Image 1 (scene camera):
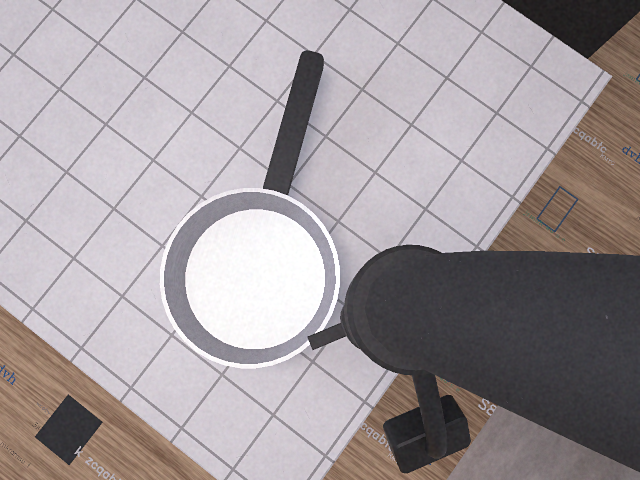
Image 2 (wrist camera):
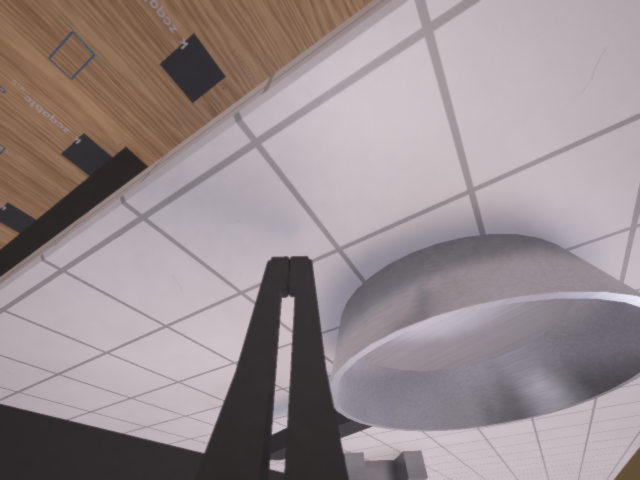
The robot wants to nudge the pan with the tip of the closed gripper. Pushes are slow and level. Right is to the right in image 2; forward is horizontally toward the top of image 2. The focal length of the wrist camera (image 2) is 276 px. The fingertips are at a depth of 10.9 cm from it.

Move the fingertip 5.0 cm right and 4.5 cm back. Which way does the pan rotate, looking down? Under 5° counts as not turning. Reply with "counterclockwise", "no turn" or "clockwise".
no turn

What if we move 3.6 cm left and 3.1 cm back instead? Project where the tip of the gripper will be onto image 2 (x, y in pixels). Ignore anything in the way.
(219, 309)
